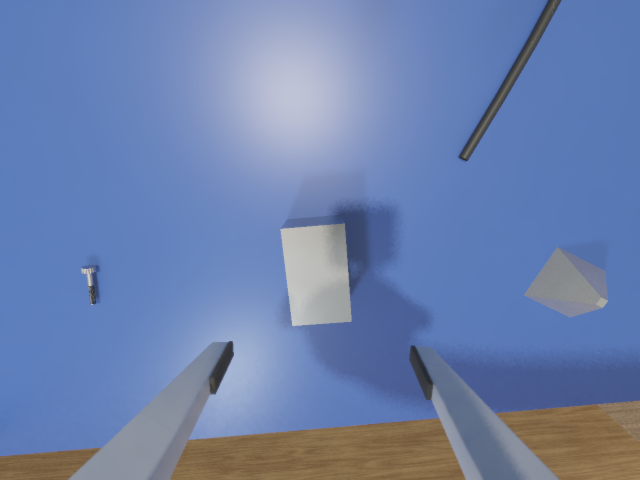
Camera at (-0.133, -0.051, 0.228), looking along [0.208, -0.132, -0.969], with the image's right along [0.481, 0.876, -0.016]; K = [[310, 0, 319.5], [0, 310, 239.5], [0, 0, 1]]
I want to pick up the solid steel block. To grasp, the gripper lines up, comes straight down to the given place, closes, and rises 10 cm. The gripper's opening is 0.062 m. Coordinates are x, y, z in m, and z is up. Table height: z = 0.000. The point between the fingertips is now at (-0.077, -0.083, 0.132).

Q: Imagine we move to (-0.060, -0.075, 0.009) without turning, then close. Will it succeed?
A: No.

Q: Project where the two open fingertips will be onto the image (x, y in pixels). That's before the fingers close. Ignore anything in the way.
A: (301, 264) and (384, 266)

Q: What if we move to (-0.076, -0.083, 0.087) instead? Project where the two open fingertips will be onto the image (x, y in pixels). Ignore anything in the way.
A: (261, 295) and (386, 298)

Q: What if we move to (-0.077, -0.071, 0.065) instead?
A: (285, 269) and (396, 271)

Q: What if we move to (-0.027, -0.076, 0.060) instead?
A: (321, 338) and (423, 340)

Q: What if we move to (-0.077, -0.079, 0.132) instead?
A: (242, 343) and (418, 348)
